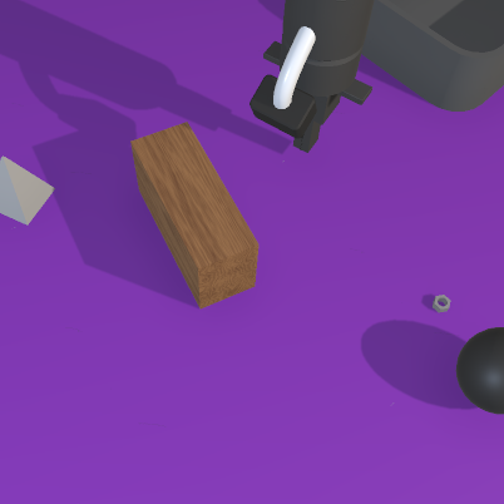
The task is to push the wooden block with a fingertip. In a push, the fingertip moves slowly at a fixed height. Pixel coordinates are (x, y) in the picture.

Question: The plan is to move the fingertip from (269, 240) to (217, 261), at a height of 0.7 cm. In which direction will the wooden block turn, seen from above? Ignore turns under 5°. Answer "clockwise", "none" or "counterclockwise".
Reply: clockwise
